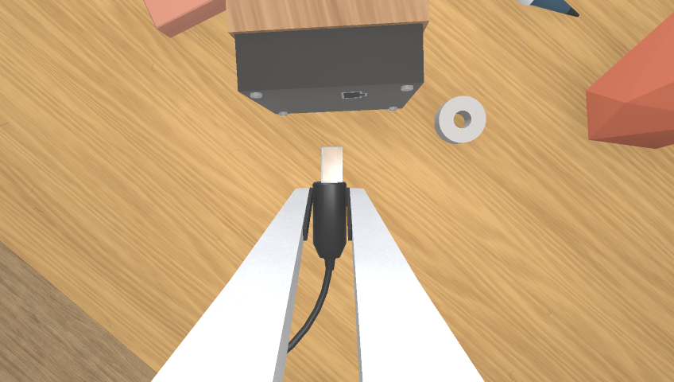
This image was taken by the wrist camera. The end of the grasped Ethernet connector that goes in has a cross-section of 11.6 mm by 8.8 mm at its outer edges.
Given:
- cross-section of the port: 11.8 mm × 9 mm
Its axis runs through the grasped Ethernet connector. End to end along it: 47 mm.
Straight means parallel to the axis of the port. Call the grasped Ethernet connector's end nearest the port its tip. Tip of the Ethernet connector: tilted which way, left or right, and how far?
2.1° to the right
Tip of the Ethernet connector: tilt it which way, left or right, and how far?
2.1° to the left
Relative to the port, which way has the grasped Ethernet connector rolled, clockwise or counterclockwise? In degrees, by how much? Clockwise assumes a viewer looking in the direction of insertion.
Clockwise, 2.8°
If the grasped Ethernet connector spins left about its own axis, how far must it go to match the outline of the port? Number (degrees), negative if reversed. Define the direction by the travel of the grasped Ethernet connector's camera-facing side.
2.8
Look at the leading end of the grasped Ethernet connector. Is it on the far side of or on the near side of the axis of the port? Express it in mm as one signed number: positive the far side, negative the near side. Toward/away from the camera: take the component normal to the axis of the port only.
-5
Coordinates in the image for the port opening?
[351, 95]
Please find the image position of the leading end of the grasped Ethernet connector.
[329, 146]
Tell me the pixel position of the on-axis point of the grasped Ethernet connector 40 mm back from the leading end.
[329, 240]
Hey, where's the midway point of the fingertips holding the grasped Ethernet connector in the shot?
[329, 192]
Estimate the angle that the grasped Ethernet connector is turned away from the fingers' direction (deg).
68.7°
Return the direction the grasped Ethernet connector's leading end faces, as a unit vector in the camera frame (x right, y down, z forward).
[0.00, -1.00, -0.08]
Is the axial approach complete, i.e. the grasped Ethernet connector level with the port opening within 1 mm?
No
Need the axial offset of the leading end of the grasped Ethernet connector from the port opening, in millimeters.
22 mm
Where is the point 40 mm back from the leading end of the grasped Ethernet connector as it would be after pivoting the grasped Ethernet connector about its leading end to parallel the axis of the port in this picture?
[333, 240]
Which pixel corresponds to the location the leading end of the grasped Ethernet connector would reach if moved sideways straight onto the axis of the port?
[353, 146]
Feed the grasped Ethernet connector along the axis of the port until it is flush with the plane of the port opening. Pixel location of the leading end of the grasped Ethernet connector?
[327, 94]
